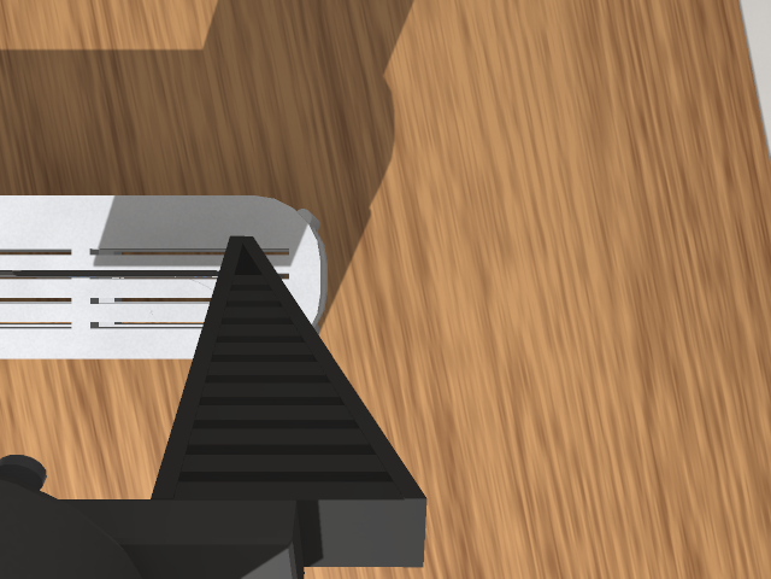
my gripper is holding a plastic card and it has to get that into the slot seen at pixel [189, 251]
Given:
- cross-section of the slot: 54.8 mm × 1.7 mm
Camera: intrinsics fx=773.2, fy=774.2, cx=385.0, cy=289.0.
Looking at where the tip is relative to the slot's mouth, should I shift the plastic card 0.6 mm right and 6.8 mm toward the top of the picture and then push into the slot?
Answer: Yes. It's already straight, so go ahead.
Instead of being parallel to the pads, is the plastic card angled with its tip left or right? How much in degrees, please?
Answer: 0.0°
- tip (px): (185, 276)
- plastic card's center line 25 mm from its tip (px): (158, 275)
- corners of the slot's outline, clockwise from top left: (92, 248), (286, 248), (286, 254), (92, 254)
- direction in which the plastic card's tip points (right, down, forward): [0.00, -0.01, 1.00]
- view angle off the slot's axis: 14.4°
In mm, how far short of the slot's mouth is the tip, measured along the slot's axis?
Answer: Can't tell exactly from nearly end-on: probably 0 to 11 mm. A side view would help.
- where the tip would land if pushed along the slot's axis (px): (187, 276)
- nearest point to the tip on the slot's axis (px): (187, 251)
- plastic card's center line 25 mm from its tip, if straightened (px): (158, 275)
